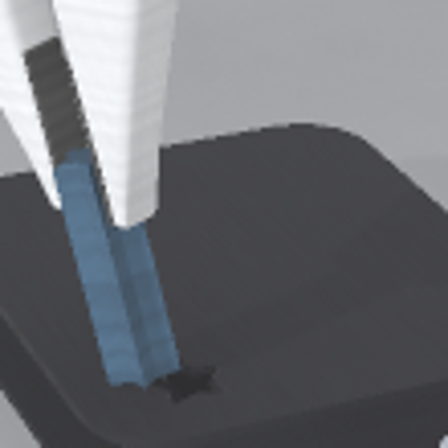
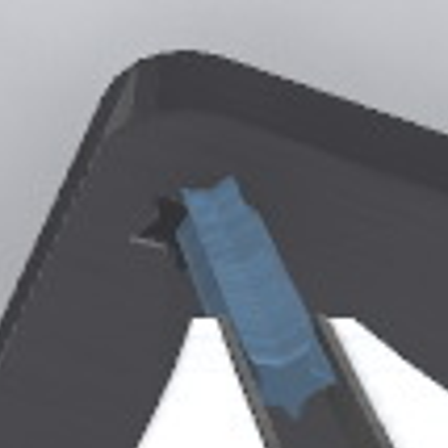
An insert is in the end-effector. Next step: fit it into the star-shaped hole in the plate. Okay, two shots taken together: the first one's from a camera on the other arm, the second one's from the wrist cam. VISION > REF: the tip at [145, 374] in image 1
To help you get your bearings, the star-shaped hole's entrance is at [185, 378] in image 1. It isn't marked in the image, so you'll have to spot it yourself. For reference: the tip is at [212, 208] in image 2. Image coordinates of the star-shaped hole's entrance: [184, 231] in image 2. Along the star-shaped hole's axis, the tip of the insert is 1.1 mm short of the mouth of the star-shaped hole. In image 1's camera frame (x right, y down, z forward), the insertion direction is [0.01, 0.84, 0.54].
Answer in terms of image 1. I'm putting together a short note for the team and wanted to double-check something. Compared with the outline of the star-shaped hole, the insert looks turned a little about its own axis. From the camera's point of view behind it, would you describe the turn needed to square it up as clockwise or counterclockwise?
Clockwise
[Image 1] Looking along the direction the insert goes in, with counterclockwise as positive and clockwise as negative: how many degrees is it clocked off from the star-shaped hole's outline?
16°
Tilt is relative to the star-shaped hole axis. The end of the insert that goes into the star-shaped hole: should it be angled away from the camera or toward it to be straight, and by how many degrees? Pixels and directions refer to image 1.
Away from the camera, 5°
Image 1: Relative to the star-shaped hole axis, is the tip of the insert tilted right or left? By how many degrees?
Right, 14°
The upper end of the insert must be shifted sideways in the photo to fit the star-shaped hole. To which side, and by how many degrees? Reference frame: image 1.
Right, 14°
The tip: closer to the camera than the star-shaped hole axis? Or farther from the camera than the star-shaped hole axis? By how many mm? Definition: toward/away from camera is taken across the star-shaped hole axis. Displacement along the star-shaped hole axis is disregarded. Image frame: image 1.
Closer, 1 mm
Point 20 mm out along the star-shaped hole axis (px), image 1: [187, 252]
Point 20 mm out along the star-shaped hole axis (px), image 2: [180, 342]
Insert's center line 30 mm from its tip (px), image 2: [278, 361]
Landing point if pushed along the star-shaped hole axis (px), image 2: [212, 203]
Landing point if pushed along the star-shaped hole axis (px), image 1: [145, 381]
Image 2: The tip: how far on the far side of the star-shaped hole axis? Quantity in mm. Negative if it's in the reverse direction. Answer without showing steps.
-5
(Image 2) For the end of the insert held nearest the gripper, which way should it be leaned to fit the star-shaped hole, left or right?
left
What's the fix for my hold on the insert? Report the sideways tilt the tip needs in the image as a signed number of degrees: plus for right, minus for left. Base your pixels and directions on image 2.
13°
